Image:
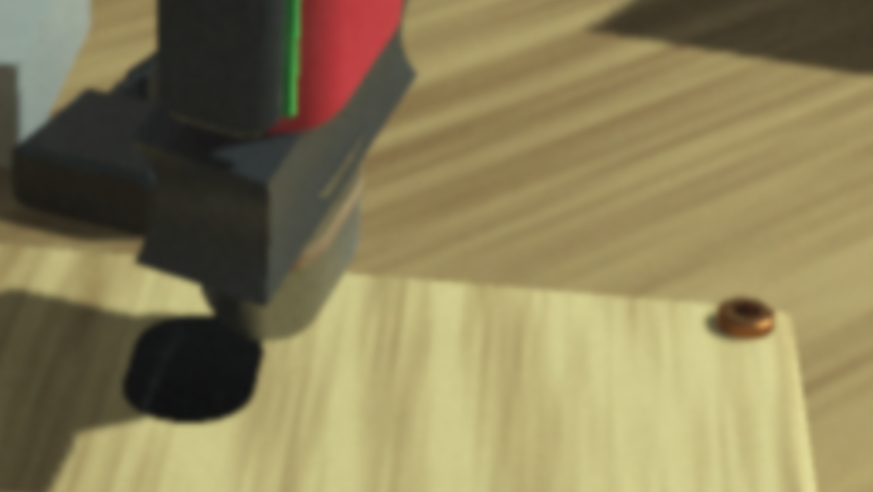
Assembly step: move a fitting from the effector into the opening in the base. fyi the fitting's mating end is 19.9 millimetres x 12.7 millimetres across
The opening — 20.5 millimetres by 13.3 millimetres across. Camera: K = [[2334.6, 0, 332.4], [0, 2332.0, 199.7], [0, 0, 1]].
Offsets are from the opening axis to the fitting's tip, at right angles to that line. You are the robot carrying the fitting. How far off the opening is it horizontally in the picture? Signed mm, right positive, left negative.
+8.4 mm

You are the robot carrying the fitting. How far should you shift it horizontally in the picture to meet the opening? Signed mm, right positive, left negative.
-8.4 mm

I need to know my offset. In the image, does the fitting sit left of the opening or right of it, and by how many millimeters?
Right of it, 8.4 mm

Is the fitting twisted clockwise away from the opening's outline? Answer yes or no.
Yes

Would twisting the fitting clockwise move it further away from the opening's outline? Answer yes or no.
Yes

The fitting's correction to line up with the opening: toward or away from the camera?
Toward

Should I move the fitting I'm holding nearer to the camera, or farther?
I should move it nearer.

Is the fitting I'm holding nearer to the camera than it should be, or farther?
It's farther than it should be.

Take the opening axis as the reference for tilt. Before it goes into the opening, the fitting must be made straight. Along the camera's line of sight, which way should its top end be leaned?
Away from the camera

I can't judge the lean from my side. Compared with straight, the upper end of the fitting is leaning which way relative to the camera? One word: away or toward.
toward
